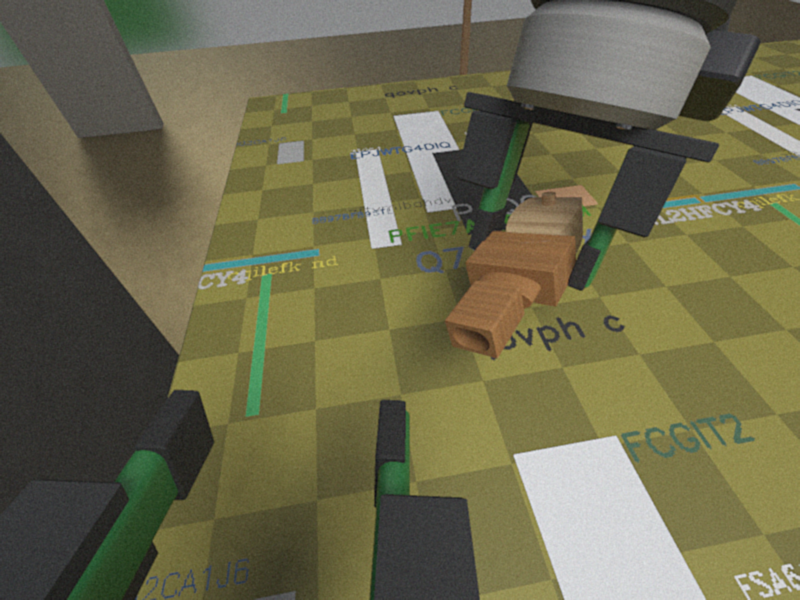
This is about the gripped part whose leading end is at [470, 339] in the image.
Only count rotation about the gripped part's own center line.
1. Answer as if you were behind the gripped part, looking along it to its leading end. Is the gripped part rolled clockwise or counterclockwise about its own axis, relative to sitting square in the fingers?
Clockwise
